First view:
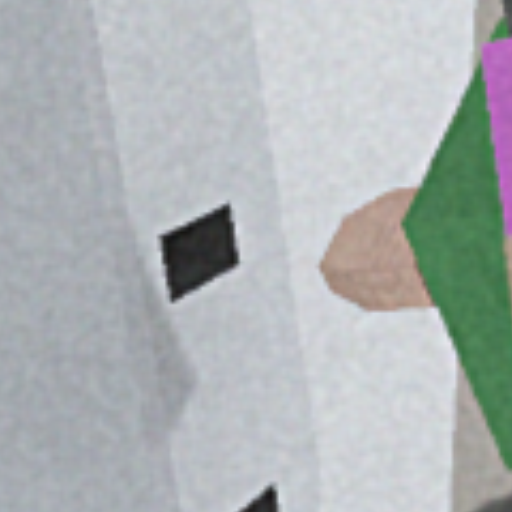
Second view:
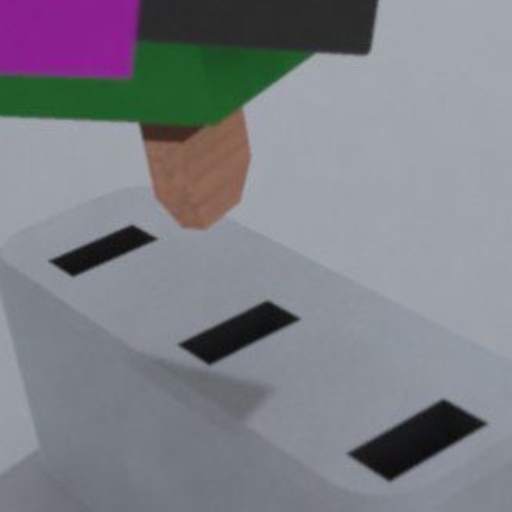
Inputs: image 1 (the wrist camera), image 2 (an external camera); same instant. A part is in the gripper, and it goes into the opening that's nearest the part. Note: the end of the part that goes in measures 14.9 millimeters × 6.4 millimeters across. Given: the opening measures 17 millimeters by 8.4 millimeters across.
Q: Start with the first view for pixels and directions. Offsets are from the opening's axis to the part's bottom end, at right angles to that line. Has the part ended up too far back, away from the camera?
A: No
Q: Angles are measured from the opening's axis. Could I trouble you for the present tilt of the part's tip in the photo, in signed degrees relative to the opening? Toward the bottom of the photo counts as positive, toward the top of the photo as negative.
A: +4°
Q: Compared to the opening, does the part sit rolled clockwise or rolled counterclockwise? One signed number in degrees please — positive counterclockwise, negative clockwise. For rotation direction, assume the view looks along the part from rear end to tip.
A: 23
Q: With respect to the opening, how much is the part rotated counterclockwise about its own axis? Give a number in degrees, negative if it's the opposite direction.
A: 23
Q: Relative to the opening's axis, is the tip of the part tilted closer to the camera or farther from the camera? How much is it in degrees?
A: farther, 1 degree
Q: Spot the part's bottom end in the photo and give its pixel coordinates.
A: x=337, y=253
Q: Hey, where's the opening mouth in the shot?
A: x=201, y=251
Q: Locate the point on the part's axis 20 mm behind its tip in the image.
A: x=494, y=238
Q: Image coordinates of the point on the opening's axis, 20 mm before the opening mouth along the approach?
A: x=344, y=248
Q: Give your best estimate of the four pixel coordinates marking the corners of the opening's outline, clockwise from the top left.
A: x=158, y=236, x=230, y=201, x=240, y=264, x=170, y=304
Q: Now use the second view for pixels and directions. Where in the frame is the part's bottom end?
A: x=211, y=214
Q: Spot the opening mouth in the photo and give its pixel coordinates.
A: x=239, y=331
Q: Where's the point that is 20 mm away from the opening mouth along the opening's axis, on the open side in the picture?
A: x=221, y=209
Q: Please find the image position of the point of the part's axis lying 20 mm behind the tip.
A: x=184, y=74
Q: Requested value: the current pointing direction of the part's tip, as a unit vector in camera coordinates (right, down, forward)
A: [0.17, 0.84, 0.52]
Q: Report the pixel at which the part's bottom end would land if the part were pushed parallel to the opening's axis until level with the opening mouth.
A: x=230, y=336
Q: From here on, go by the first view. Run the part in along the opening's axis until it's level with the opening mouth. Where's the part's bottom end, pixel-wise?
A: x=193, y=256
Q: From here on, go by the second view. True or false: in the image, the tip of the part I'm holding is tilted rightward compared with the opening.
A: True
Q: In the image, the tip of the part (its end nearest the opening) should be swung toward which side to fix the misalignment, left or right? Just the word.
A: left
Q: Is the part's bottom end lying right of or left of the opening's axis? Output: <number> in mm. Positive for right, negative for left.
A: -1
